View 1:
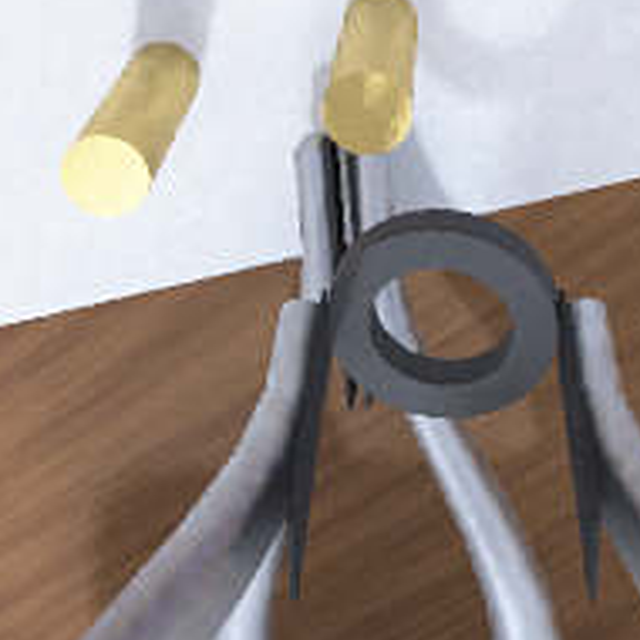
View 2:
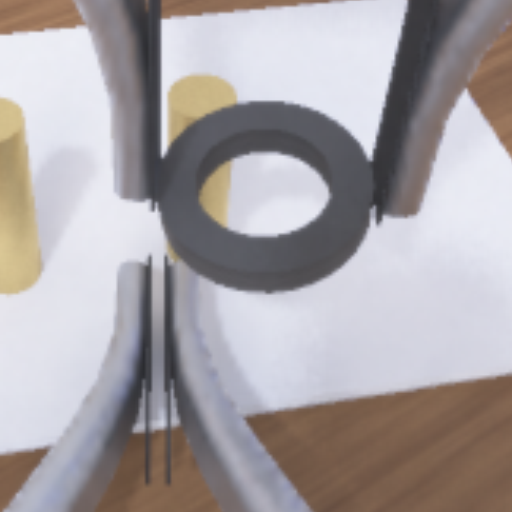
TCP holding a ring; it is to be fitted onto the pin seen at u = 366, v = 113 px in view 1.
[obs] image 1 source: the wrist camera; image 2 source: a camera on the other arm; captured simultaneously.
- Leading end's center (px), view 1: (445, 303)
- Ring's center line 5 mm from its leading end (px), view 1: (440, 328)
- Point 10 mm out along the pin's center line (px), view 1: (361, 147)
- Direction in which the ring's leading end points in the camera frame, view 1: [0.10, -0.47, 0.88]
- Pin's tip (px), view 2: (202, 95)
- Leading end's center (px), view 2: (264, 203)
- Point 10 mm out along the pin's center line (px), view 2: (204, 44)
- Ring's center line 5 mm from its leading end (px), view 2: (263, 180)
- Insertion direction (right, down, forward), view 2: [0.00, 0.75, 0.66]
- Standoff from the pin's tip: 2 mm
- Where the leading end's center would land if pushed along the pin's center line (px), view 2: (262, 215)
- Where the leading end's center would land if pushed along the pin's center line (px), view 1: (445, 294)
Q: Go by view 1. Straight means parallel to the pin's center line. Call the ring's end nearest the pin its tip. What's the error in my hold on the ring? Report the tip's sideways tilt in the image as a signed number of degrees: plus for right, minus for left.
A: 5.4°
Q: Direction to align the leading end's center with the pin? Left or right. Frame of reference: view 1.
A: Left
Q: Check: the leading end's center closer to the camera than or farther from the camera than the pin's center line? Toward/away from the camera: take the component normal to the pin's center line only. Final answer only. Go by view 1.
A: Farther
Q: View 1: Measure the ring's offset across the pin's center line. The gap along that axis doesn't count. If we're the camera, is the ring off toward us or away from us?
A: away from us
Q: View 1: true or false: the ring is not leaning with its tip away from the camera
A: true
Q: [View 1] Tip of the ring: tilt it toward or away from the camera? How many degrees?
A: Away, 7.1°
